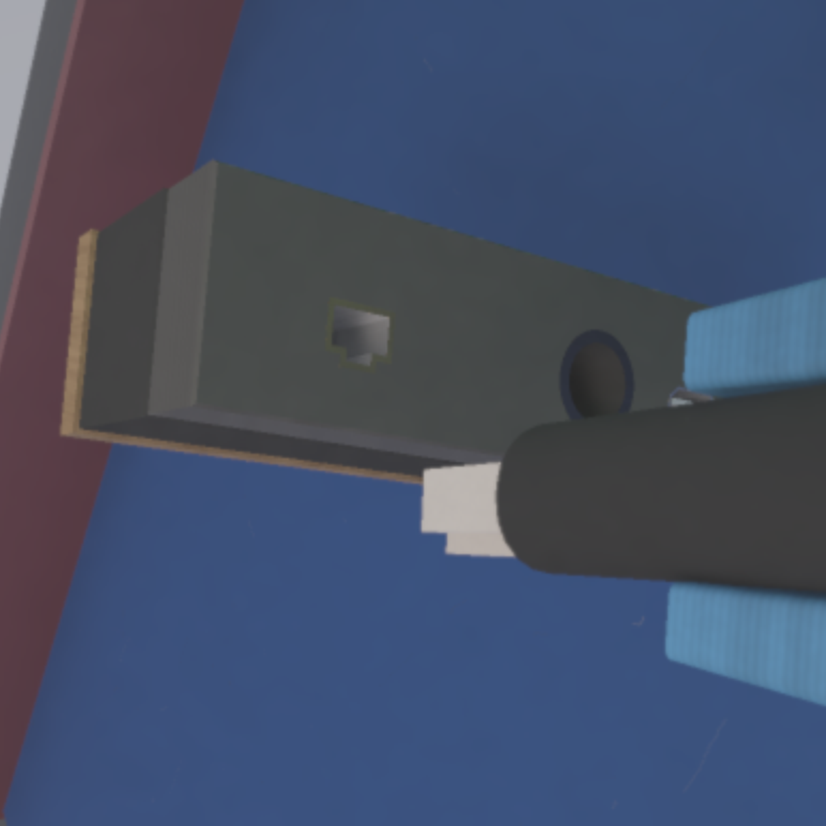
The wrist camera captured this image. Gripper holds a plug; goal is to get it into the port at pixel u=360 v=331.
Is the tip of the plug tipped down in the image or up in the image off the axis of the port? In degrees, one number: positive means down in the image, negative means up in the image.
2.7

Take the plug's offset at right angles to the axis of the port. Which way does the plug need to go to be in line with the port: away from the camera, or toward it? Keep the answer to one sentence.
It needs to go away from the camera.

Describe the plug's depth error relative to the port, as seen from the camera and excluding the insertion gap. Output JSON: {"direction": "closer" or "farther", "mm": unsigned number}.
{"direction": "closer", "mm": 30.4}

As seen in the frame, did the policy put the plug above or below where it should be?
Below

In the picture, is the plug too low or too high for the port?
It's too low in the picture.

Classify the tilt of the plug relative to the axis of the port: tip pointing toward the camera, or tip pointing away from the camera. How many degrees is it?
5.2° away

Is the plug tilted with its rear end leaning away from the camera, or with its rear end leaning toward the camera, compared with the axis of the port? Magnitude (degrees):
5.2° toward
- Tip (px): (466, 504)
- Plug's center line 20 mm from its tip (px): (611, 499)
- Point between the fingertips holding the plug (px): (744, 493)
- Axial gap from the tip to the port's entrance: 52.6 mm
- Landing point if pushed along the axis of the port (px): (228, 501)
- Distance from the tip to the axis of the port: 39.3 mm
